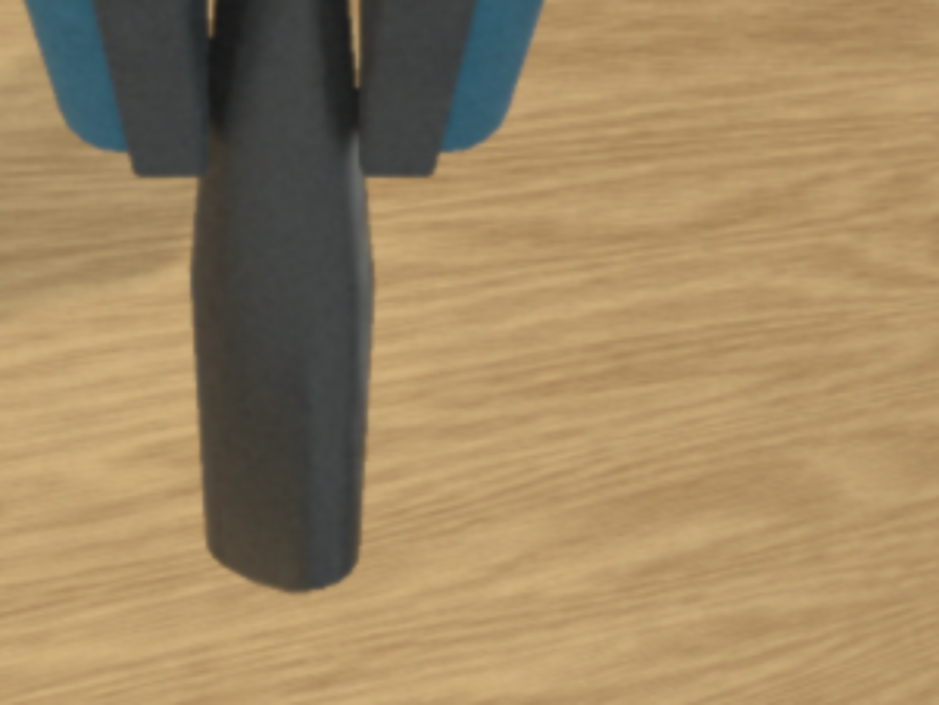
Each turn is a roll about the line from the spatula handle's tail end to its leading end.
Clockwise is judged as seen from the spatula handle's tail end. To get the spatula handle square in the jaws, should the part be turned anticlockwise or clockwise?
Anticlockwise
